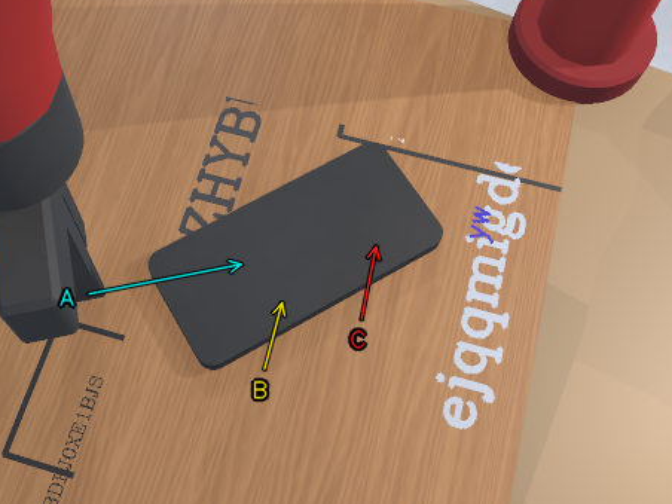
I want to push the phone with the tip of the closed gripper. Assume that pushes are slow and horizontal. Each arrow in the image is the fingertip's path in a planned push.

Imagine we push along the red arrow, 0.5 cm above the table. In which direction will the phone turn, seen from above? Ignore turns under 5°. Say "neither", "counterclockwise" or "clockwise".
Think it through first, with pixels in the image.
The push goes from [361, 319] to [376, 247].
In the image, it goes mostly up.
The center of mass is at [295, 250].
The push's line passes right of the center of mass.
Pushing up, right of the center of mass, turns it counterclockwise.
Answer: counterclockwise
